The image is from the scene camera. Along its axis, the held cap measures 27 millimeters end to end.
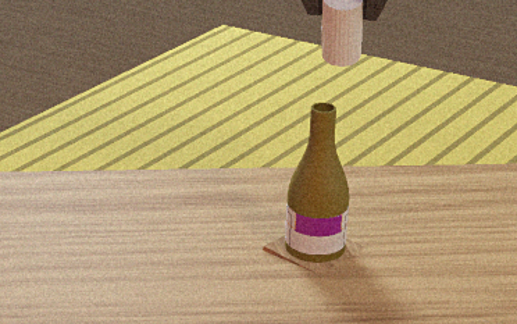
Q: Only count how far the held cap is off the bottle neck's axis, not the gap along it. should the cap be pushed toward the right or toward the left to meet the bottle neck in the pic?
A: toward the left
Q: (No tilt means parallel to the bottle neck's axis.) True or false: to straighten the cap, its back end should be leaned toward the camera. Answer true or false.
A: false
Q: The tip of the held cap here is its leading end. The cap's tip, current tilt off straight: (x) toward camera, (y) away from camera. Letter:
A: y
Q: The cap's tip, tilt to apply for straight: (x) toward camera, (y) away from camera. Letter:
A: x
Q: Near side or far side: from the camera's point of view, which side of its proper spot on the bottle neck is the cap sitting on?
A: Far side
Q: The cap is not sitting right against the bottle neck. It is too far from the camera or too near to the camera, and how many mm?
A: Too far from the camera, by 3 mm.
